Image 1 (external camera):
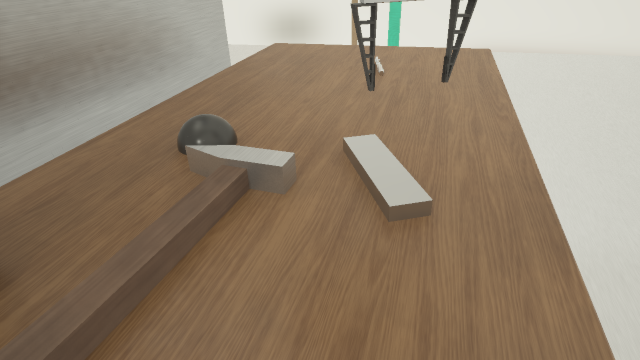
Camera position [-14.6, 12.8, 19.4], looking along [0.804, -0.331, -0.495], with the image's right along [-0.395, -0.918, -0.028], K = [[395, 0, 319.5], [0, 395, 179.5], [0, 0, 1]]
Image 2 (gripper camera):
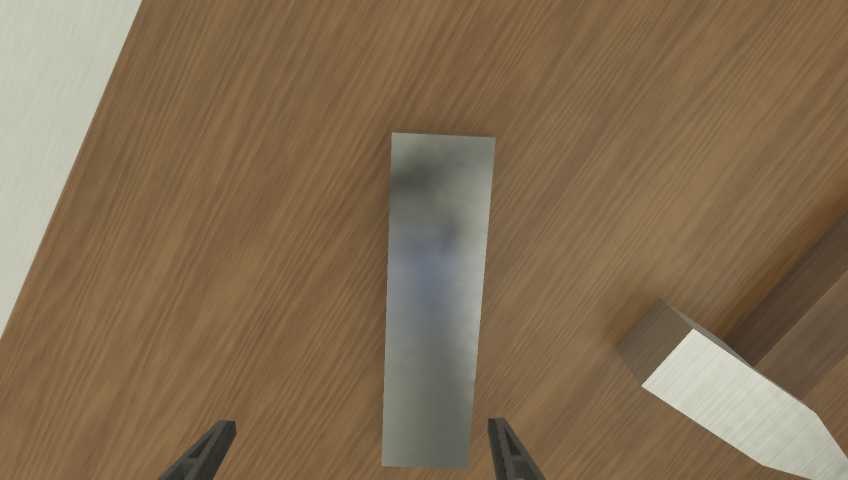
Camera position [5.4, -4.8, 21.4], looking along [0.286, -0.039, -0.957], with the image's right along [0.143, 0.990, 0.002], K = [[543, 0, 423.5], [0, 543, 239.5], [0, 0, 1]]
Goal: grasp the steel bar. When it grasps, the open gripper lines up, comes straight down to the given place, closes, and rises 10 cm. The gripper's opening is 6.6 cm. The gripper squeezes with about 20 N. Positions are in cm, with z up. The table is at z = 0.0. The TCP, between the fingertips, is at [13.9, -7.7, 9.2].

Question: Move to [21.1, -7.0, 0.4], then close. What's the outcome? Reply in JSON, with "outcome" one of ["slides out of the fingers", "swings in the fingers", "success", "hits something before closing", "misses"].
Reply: {"outcome": "swings in the fingers"}

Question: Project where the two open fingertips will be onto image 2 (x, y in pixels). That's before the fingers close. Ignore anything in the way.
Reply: [351, 440] and [496, 438]

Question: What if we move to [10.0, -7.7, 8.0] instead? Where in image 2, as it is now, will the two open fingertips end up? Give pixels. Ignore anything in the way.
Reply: [215, 273] and [466, 270]

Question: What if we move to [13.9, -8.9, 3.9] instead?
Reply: [250, 340] and [435, 338]
